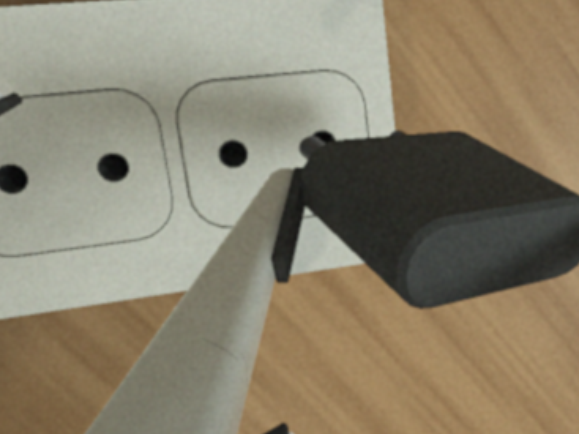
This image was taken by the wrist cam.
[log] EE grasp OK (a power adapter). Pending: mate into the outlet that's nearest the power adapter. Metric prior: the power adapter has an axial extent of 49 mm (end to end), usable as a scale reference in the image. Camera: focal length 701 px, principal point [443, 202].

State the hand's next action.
Swing the power adapter's tail end 19.8 degrees left and 13.9 degrees up in the image, pivoting on its leading end. Turn it 6.8 degrees counterclockwise, as seen from its tail end. Move the power adapter 14.0 mm left and 2.9 mm down in the image. Then push it straight in.
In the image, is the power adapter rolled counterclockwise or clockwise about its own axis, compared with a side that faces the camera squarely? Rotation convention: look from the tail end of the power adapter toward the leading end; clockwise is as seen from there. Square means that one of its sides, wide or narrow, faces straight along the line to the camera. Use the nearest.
counterclockwise
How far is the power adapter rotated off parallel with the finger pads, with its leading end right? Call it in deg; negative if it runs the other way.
-34.0
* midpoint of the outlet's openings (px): [278, 149]
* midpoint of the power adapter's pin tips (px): [353, 142]
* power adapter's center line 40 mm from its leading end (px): [473, 227]
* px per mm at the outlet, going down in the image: 4.6
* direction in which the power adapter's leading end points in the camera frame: [-0.55, -0.39, 0.74]
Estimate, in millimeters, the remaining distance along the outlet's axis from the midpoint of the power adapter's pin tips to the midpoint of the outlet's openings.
Unclear from nearly end-on: roughly 12 to 28 mm. A side view would settle it.
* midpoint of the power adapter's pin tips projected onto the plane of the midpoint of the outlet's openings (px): [343, 134]
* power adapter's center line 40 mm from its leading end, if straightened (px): [389, 171]
